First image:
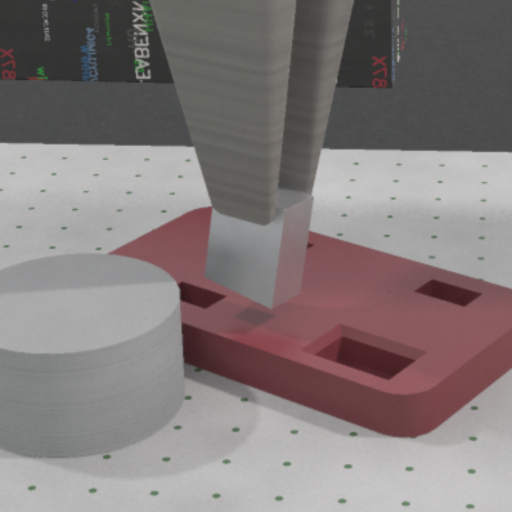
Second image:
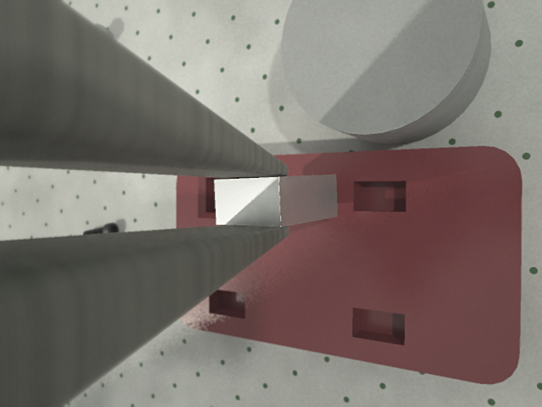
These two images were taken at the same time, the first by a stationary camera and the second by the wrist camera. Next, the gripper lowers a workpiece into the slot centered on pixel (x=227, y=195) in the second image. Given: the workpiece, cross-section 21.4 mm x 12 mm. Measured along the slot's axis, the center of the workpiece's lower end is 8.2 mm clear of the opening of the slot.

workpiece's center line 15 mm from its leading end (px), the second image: (274, 199)
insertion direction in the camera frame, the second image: [0.50, 0.00, 0.87]

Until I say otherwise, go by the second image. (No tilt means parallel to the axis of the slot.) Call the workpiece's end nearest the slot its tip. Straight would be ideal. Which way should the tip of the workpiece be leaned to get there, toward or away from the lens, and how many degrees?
Away from the lens, 8°

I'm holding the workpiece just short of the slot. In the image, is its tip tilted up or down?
Up
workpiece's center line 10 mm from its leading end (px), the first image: (256, 249)
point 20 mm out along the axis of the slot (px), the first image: (362, 275)
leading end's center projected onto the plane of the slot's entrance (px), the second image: (316, 195)

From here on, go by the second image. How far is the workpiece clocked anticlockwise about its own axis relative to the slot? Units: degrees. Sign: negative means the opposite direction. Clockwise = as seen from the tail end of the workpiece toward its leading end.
1

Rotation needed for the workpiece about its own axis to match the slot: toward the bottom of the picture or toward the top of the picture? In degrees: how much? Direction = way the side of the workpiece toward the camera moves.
down, 1 deg
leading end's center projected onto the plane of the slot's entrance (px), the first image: (253, 314)
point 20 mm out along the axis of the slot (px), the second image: (190, 194)
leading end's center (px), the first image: (252, 285)
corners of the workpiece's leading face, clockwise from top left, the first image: (204, 277), (233, 262), (300, 293), (271, 309)

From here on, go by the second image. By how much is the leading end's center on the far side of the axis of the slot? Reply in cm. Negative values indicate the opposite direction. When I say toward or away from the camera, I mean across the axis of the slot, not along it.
-3.41

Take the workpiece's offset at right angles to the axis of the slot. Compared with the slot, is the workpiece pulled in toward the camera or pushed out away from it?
Pulled in
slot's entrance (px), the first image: (363, 351)
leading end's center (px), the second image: (305, 195)

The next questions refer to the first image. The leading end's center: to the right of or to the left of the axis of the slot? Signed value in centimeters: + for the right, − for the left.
-2.70

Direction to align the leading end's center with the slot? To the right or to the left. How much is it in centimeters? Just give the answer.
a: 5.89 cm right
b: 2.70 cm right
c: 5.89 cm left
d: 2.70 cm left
b
